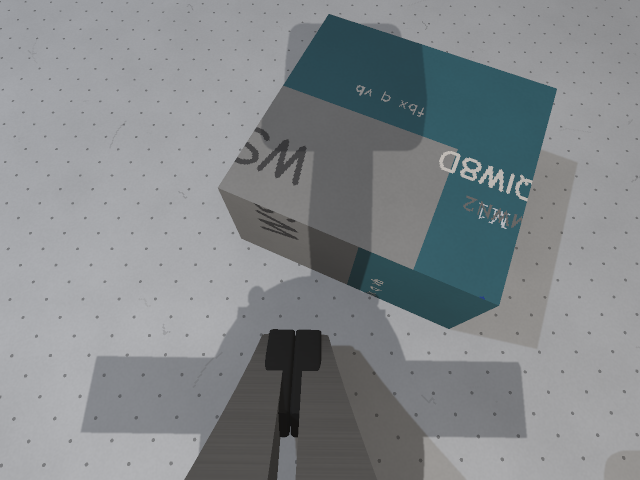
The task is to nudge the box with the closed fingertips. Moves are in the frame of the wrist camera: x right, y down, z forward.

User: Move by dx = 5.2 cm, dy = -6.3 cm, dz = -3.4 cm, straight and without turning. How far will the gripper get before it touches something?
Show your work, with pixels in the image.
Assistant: Path of the gripper's tip: (295, 341) to (548, 69)
Height above the table: 1.1 cm to 6.8 cm
After 2.8 cm, a finger hits the box at (384, 261).
Answer: About 2.8 cm

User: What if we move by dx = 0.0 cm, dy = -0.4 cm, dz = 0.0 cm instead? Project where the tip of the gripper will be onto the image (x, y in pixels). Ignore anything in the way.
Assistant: (295, 329)

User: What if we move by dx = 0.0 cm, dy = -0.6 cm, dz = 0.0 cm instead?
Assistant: (295, 320)
